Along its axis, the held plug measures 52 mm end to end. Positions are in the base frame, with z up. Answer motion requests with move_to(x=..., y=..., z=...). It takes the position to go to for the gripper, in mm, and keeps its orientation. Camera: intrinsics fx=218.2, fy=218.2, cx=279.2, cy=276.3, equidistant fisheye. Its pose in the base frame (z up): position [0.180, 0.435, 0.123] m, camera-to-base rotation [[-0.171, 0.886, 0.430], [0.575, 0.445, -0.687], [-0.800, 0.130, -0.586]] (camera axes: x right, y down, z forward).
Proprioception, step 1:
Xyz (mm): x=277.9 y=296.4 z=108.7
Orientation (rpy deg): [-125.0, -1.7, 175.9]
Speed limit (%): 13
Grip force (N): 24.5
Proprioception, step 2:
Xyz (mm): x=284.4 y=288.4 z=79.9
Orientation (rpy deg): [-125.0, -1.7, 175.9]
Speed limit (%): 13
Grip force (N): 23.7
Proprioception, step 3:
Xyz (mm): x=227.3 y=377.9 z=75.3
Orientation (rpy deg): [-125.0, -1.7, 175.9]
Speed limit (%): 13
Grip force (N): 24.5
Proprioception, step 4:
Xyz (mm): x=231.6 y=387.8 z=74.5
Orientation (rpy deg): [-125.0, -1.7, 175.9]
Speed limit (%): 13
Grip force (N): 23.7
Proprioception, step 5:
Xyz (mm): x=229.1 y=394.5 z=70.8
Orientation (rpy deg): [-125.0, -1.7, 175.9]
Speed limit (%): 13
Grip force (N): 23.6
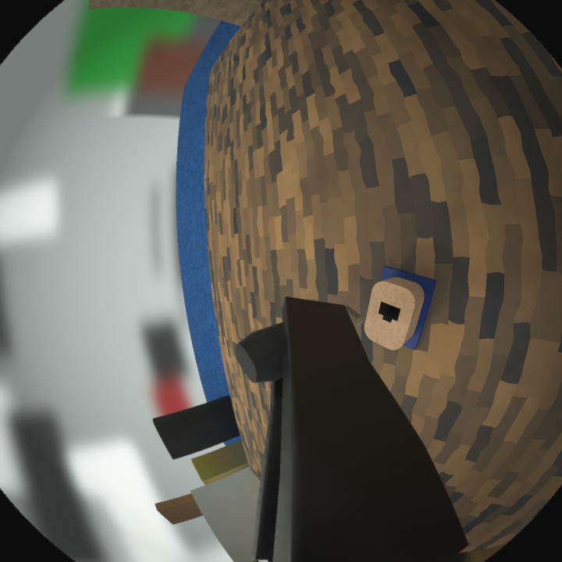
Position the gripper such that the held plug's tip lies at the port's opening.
move_to(x=230.4, y=401.0, z=44.2)
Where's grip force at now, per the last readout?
23.6 N
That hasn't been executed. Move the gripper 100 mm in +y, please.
move_to(x=229.1, y=494.5, z=70.8)
